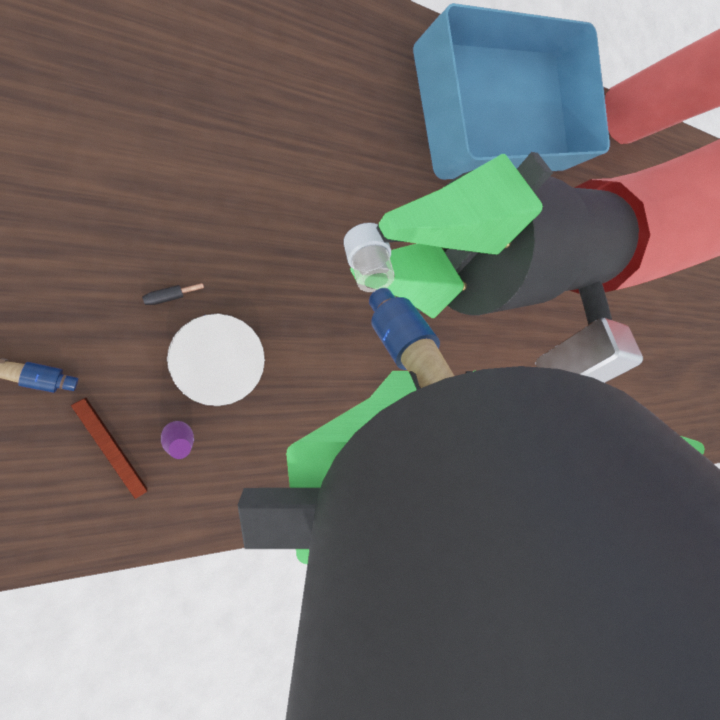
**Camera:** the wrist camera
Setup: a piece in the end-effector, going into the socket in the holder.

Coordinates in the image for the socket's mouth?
(376, 281)
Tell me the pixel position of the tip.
(379, 297)
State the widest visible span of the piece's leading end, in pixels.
24
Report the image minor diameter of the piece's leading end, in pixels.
16
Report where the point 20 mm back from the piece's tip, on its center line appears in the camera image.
(402, 330)
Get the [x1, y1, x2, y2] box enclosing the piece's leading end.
[369, 287, 390, 306]
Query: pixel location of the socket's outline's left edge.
(364, 284)
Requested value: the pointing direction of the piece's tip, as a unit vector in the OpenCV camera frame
[-0.39, -0.70, 0.59]
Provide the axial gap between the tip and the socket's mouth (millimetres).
9.1
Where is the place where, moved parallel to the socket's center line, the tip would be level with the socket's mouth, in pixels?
(375, 279)
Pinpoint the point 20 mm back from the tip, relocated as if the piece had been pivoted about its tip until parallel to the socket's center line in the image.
(391, 339)
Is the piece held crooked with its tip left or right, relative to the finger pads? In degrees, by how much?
23 degrees left
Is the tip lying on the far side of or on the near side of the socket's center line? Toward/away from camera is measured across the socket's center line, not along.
near side
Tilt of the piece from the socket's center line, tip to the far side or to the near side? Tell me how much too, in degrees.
10 degrees to the far side
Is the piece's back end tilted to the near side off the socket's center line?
yes
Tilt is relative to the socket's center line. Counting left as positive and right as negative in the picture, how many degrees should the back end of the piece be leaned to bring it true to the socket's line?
14°
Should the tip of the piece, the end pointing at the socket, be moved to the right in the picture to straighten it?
Yes
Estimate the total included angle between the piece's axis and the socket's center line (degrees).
17
